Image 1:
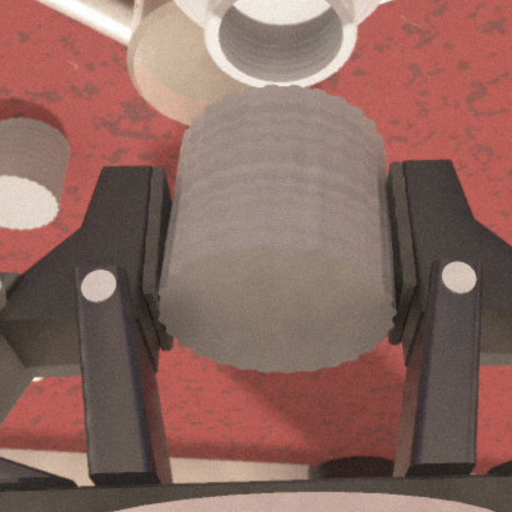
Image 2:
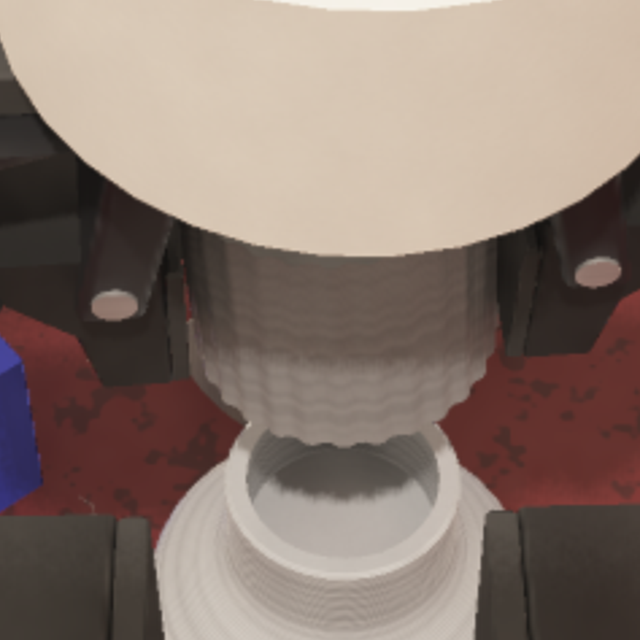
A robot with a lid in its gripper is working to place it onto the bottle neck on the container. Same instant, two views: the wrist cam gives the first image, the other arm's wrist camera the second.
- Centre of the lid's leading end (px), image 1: (283, 157)
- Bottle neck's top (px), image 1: (280, 37)
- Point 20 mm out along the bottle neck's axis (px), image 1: (282, 112)
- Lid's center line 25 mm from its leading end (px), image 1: (277, 286)
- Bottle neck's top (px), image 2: (343, 476)
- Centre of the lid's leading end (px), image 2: (346, 324)
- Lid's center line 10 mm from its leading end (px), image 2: (342, 266)
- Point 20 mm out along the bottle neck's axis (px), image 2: (345, 378)
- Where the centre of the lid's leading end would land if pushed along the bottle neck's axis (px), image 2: (342, 477)
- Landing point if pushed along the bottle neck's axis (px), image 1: (280, 37)
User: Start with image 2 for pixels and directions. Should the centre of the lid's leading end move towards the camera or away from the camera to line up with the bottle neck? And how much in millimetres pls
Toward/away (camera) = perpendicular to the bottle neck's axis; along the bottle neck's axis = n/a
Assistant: Away, 0.1 mm
